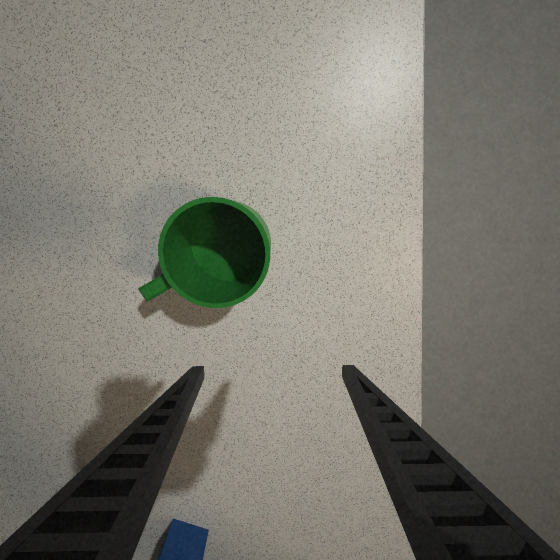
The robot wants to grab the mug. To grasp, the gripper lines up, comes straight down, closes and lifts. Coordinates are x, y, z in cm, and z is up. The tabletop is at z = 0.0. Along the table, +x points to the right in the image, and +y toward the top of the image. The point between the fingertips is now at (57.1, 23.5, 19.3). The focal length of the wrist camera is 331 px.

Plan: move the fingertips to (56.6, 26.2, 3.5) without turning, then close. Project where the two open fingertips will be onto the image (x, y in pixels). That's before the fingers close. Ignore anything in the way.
(235, 254) and (299, 254)

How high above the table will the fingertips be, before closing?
3.5 cm

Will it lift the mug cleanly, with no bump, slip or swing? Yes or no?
Yes

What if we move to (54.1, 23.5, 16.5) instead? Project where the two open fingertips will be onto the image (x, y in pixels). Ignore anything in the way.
(152, 344) and (267, 343)

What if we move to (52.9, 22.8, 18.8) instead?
(102, 384) and (235, 383)

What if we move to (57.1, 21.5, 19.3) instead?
(206, 419) and (340, 417)

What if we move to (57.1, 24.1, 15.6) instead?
(217, 325) and (325, 324)
